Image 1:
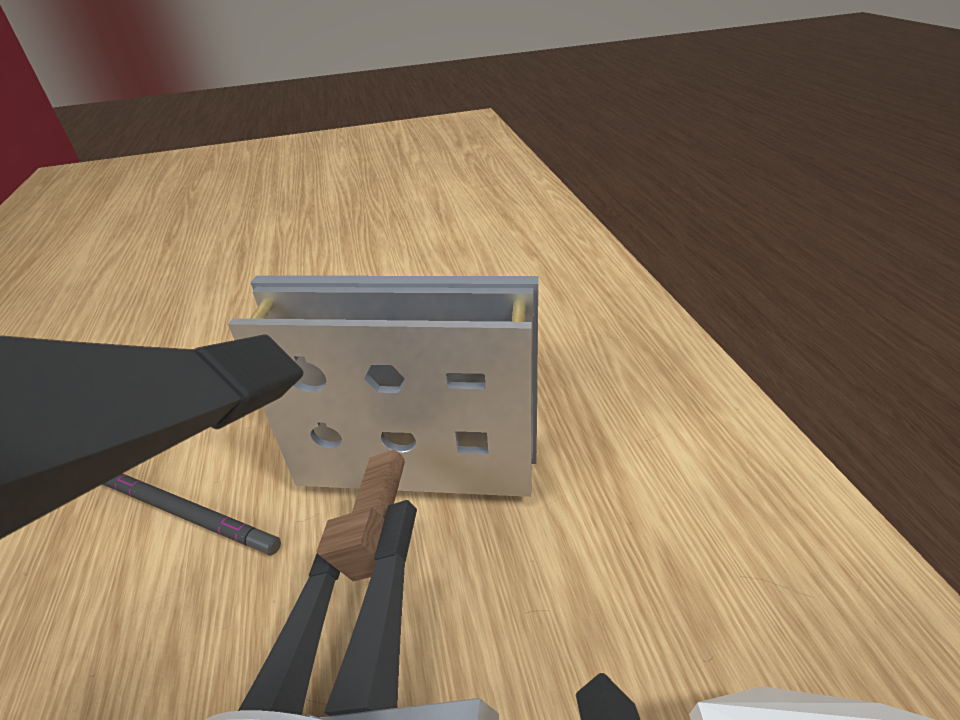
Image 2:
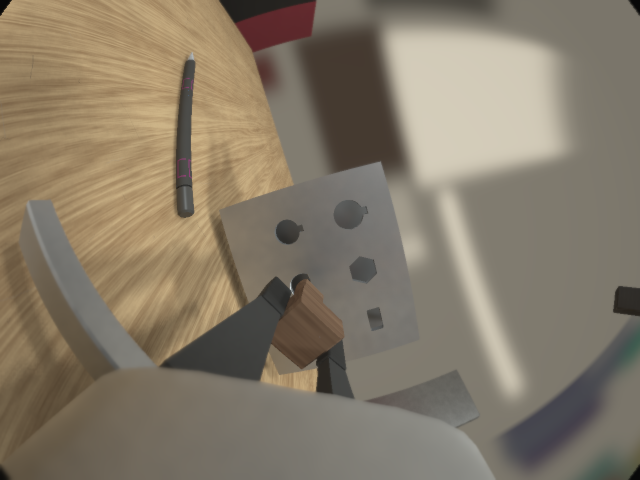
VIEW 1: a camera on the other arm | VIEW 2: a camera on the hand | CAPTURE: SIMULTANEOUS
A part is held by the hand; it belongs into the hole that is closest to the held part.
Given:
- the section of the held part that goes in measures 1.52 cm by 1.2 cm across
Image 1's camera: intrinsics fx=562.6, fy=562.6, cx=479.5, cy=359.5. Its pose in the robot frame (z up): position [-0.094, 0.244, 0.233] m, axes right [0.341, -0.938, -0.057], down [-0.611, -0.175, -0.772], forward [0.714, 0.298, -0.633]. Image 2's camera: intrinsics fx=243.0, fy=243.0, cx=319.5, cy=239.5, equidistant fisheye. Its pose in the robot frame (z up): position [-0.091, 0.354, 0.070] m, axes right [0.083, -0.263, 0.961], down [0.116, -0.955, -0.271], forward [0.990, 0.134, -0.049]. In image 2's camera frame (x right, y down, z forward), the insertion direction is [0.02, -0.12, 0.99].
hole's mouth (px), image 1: (398, 440)
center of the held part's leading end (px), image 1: (387, 459)
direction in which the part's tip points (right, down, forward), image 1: [0.10, -0.64, 0.77]
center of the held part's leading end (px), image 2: (309, 292)
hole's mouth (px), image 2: (303, 286)
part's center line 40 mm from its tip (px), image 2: (303, 326)
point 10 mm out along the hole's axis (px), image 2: (302, 292)
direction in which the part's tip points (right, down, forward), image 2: [0.02, -0.12, 0.99]
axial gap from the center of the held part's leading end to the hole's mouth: 15 mm
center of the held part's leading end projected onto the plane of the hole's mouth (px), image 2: (310, 283)
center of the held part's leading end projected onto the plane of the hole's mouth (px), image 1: (395, 432)
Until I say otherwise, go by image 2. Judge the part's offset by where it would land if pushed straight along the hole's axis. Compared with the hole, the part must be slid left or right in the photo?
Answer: Left
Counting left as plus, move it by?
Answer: 4 mm
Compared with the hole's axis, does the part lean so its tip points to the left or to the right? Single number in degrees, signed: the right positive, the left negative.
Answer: 0.0
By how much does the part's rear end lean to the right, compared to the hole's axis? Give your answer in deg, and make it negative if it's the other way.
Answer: 0.0
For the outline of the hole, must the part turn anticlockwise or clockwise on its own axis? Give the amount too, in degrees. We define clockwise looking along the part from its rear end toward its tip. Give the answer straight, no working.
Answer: clockwise, 27.7°
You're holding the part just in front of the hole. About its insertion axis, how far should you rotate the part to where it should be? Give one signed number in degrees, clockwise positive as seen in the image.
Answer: +27.7°
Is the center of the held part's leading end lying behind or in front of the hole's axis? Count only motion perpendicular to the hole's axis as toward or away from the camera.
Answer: in front
